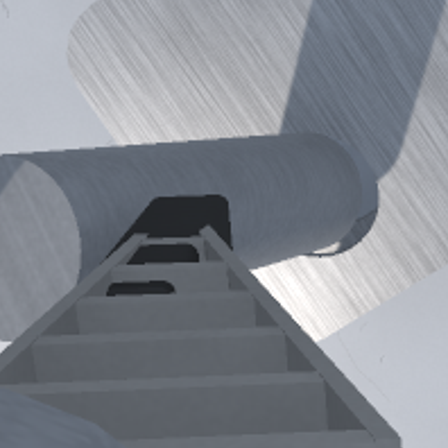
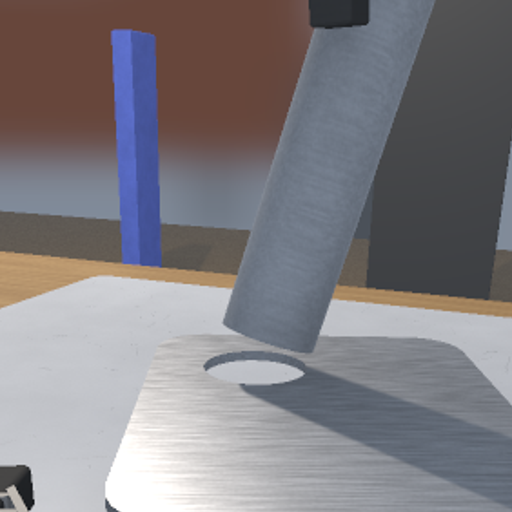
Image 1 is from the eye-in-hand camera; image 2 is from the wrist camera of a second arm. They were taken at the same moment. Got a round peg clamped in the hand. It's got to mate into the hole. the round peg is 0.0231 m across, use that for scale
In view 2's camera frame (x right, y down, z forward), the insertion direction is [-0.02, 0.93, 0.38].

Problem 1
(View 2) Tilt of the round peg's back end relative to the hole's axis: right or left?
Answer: right
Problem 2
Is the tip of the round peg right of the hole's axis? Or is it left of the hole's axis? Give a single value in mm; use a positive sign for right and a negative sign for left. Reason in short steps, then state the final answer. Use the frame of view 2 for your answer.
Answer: Tip at (267,337), hole at (255,366)
Gap along the axis ≈ 8.3 mm
Pushed straight in, it lands at (266,369)
Its miss has a component of 11.7 px right
Scale that way ≈ 4.03 px/mm
Offset = 11.7 / 4.03 = 2.9 mm
=> 2.9
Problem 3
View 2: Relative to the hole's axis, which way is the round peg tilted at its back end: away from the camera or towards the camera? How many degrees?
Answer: 8 degrees away
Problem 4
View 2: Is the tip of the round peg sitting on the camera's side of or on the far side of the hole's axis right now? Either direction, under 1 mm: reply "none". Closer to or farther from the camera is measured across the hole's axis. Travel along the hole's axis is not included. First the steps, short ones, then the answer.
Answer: View 2: tip at (267,337), hole at (255,366)
View 1: tip at (307,191), hole at (316,196)
Let g be the gap along the axis, d the offset away from view 2's camera, and s the offset to the right in view 2
s ≈ 2.9 mm
In view 2 it looks 7.3 mm out along the axis: 0.95 g + 0.32 d = 7.3
In view 1 it looks 0.1 mm out along the axis: 0.33 g + 0.86 d - 0.39 s = 0.1
Solving: g = 8.3 mm, d = -1.7 mm
=> camera's side
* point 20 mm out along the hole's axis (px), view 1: (295,226)
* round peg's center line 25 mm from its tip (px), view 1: (242,203)
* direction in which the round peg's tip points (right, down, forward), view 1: [0.31, -0.01, 0.95]
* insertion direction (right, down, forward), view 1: [0.04, -0.19, 0.98]
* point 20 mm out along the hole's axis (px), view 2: (257,287)
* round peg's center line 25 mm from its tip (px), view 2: (301,236)
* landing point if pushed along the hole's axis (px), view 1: (315,180)
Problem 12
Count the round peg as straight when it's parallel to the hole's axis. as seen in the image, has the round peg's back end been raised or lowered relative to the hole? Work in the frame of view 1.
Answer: it's been raised.
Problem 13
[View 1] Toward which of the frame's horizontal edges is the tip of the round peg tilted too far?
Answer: Toward the bottom edge
